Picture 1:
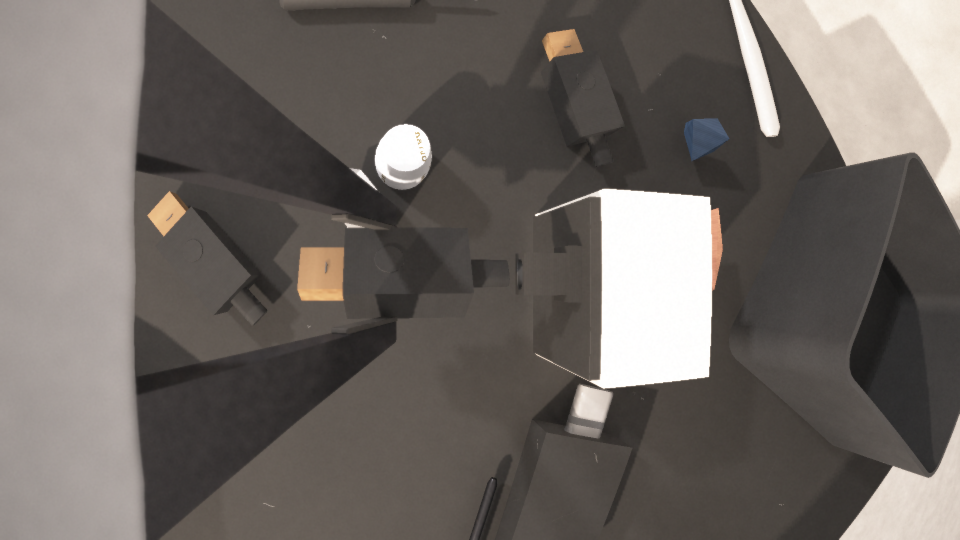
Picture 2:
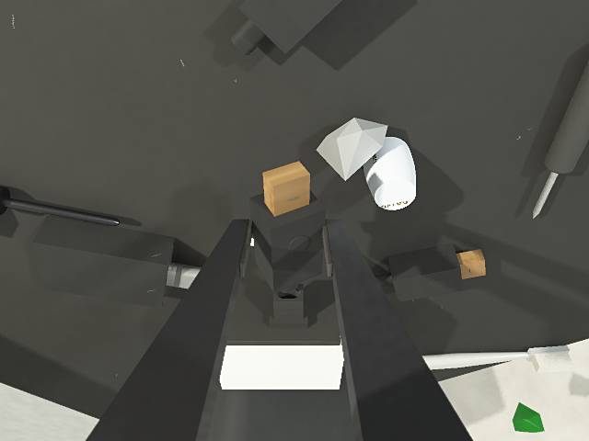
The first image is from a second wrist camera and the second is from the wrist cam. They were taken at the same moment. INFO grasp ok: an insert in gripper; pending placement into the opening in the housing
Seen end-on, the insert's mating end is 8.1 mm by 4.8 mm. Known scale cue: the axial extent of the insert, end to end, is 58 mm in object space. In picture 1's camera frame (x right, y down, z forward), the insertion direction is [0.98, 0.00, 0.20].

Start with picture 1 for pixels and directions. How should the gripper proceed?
Roll the insert 27 deg clockwise, as seen from its rear end. Then slide it straight in.
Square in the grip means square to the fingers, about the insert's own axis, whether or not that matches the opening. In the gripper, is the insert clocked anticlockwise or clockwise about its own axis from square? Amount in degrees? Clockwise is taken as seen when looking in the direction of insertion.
27 deg anticlockwise
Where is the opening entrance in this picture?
x=519, y=274
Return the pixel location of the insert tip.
x=507, y=273
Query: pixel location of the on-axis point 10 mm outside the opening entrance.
x=485, y=274
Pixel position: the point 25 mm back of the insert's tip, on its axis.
x=418, y=273
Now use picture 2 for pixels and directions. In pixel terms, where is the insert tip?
x=288, y=286
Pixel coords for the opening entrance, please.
x=288, y=292
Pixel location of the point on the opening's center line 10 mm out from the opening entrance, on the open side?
x=288, y=277
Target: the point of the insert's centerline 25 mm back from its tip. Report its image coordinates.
x=287, y=244
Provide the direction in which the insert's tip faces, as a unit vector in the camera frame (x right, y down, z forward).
[0.00, 0.71, 0.71]
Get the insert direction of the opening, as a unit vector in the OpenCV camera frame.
[0.00, 0.70, 0.71]
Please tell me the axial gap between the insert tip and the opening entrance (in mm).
4
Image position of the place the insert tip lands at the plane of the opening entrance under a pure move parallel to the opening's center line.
x=288, y=292
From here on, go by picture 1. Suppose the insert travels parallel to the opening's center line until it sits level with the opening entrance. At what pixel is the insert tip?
x=519, y=273
